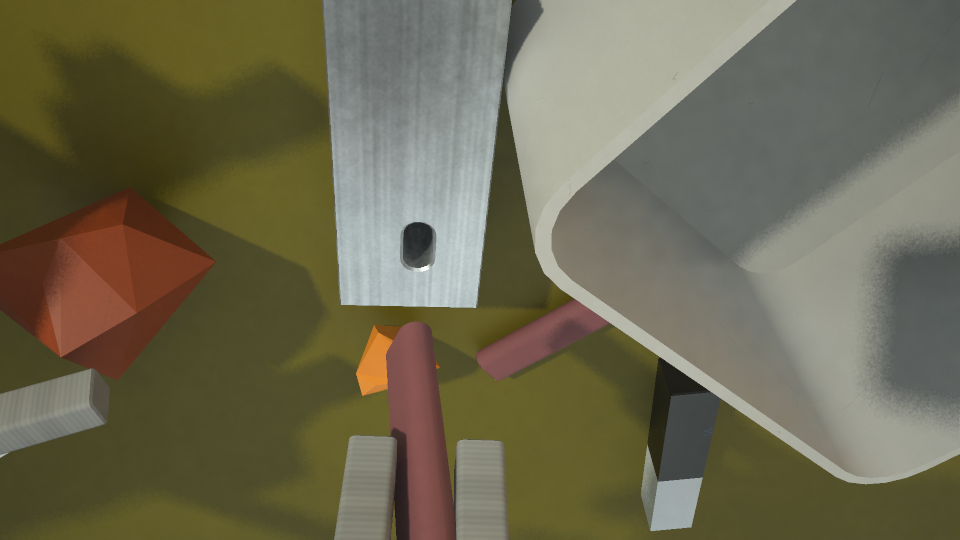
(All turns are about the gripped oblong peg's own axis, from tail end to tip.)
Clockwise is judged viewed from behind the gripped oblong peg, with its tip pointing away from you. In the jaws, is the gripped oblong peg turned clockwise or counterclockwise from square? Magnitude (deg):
22° clockwise
